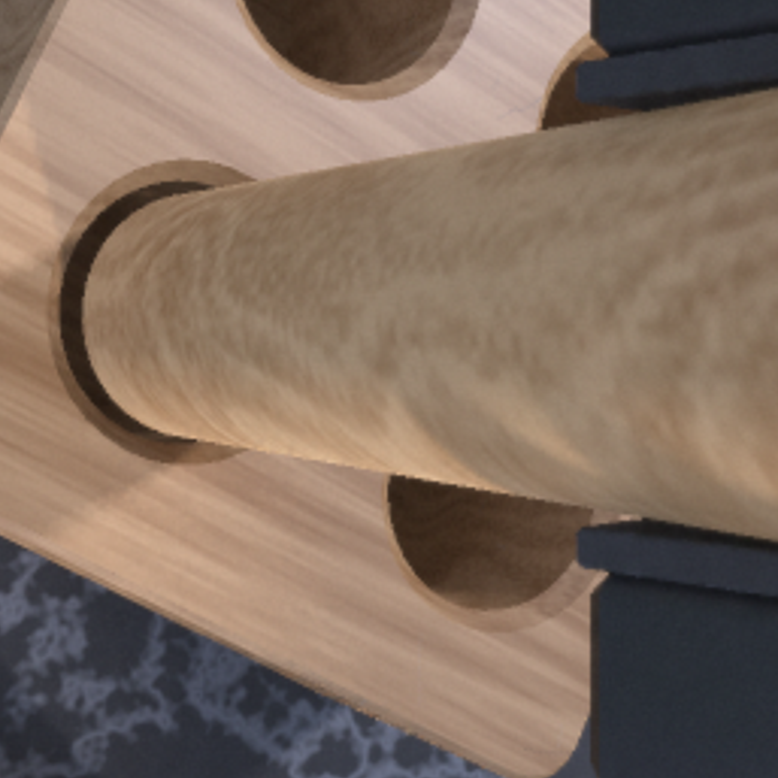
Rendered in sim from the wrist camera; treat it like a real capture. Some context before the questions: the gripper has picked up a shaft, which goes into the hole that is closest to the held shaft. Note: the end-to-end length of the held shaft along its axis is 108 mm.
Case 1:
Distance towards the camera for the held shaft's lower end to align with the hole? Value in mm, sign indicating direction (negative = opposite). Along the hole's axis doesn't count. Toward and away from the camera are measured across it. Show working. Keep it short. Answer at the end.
Tip at x=196, y=315, hole at x=190, y=312
Gap along the axis ≈ 0.2 mm
Pushed straight in, it lands at x=195, y=315
Its miss has a component of 4.8 px further from the camera
Scale that way ≈ 9.02 px/mm
Offset = 4.8 / 9.02 = 0.5 mm
Answer: 0.5

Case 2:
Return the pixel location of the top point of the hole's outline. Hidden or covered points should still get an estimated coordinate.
x=190, y=179

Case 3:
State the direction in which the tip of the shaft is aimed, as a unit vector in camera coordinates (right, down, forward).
[-0.31, 0.00, 0.95]

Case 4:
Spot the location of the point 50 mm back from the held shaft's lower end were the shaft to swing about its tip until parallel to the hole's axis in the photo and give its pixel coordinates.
x=503, y=316

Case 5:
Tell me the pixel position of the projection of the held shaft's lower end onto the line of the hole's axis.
x=191, y=312
